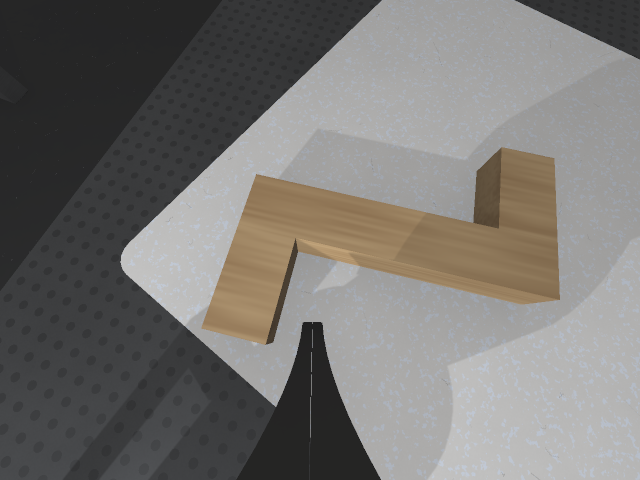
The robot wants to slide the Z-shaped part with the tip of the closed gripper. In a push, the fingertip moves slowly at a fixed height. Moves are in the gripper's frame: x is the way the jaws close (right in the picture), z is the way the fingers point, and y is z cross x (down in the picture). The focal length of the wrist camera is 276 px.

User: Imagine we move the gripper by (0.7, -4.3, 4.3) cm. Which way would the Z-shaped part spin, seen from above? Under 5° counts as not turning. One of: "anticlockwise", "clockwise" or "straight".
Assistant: clockwise

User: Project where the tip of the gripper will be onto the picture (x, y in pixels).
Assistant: (327, 218)

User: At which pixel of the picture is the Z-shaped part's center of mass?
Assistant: (392, 240)

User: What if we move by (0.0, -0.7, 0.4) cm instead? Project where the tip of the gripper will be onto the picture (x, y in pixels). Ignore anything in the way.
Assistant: (312, 308)

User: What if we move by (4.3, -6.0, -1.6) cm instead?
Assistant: (429, 238)

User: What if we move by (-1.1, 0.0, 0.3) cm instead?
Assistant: (291, 320)

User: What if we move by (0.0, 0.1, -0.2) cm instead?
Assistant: (313, 329)

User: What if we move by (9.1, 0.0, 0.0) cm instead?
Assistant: (485, 327)
